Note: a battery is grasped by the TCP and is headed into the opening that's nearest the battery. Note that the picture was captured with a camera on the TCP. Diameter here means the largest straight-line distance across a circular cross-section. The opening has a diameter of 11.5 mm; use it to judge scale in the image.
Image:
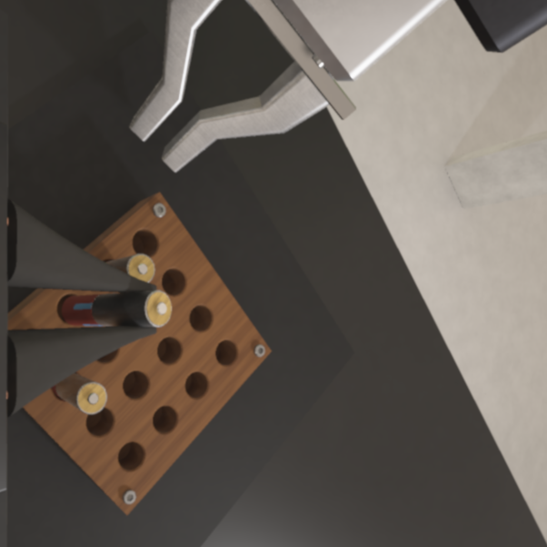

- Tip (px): [74, 310]
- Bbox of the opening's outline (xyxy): [57, 293, 86, 323]
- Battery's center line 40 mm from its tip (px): [150, 308]
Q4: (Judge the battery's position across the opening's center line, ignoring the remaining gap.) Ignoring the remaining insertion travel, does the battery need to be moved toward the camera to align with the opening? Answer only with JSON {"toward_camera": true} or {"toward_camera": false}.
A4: {"toward_camera": false}
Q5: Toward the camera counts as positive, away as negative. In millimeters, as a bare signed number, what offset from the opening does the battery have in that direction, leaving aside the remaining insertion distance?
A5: 2.9
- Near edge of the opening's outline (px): [57, 308]
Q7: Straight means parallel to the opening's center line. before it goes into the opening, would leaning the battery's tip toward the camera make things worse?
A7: yes
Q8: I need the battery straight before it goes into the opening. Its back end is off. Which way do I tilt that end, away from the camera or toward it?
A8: Toward the camera.
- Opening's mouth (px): [72, 308]
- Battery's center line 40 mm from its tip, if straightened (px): [115, 311]
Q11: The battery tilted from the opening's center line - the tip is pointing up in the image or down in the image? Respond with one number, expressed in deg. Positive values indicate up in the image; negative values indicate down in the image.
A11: -1
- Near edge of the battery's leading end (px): [61, 310]
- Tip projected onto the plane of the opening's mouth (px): [64, 310]
